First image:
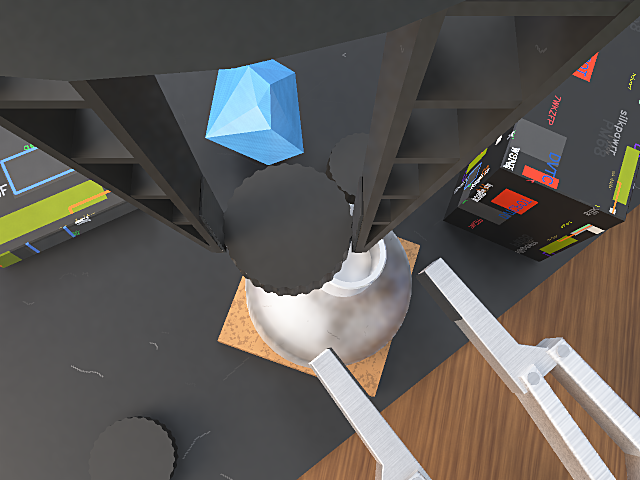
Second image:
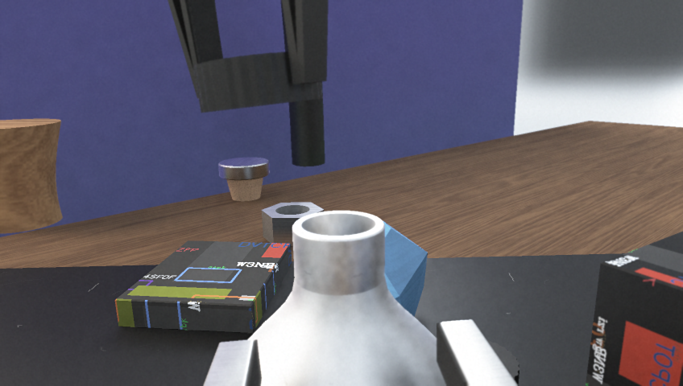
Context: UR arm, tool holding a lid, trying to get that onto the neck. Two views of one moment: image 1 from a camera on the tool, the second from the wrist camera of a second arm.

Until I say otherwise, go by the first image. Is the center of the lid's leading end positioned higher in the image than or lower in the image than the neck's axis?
lower
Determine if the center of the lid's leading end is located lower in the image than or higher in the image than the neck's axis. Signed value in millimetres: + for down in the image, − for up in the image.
+4.1
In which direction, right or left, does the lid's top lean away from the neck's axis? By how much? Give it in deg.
7° left
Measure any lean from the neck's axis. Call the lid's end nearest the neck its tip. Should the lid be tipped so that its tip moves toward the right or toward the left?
Its tip should move toward the left.
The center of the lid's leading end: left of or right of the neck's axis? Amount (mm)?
21.2 mm left
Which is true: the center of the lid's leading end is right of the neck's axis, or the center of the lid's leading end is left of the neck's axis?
left
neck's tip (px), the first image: [349, 251]
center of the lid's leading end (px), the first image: [290, 236]
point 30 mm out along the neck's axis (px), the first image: [367, 225]
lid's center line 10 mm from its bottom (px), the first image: [288, 226]
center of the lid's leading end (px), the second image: [262, 105]
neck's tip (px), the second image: [338, 223]
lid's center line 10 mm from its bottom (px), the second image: [257, 67]
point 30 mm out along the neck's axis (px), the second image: [336, 109]
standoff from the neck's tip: 30.7 mm
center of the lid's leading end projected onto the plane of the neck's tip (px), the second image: [269, 215]
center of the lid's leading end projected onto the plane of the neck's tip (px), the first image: [283, 262]
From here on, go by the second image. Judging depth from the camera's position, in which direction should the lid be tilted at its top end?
Toward the camera's position
